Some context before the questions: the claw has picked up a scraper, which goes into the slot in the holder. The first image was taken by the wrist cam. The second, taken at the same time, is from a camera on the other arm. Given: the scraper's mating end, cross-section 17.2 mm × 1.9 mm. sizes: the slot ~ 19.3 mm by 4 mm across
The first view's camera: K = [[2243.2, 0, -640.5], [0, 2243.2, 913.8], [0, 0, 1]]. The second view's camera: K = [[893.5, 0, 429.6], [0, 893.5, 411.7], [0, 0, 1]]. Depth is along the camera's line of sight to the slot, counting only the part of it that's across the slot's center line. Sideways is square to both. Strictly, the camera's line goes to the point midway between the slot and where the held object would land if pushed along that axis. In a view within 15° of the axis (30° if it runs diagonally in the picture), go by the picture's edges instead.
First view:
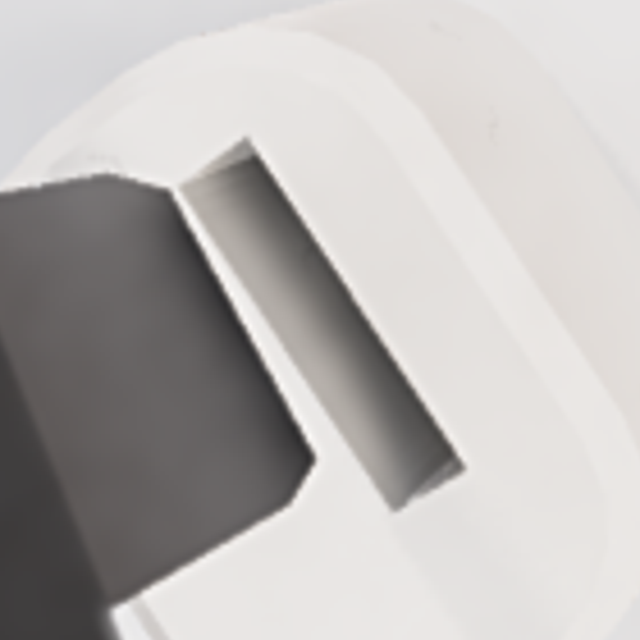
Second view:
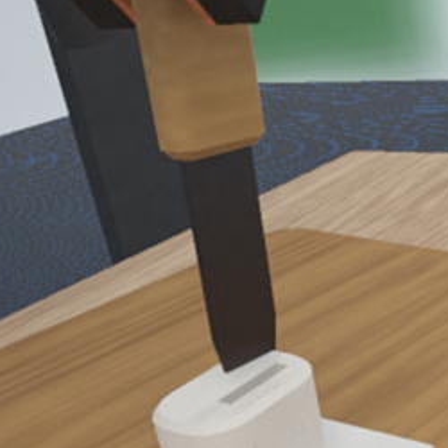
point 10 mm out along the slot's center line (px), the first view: (260,365)

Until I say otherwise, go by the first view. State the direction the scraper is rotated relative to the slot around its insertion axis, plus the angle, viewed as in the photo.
clockwise, 3°

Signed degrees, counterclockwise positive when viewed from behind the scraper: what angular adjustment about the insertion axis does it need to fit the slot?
+3
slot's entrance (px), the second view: (254,382)

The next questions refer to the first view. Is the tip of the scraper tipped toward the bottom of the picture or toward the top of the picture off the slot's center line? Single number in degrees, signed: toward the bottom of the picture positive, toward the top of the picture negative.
3
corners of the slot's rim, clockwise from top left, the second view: (216,401), (276,362), (289,365), (230,404)
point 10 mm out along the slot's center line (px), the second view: (245,341)

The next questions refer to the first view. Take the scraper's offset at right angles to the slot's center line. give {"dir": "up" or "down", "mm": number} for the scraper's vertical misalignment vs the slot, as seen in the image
{"dir": "up", "mm": 2}

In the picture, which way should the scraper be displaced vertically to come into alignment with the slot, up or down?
Down
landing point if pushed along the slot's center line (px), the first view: (260,314)
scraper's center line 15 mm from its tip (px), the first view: (125,369)
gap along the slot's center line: 4 mm
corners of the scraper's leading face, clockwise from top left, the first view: (153,199), (170,188), (319,459), (300,469)
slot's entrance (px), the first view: (320,326)
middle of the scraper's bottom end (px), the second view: (250,360)

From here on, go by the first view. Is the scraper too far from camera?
Yes
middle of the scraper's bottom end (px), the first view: (236,329)
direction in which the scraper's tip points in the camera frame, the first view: [0.60, -0.31, 0.74]
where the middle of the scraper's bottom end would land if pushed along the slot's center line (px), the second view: (254,377)
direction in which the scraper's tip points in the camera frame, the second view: [0.06, 0.89, 0.46]
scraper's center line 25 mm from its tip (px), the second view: (232,250)
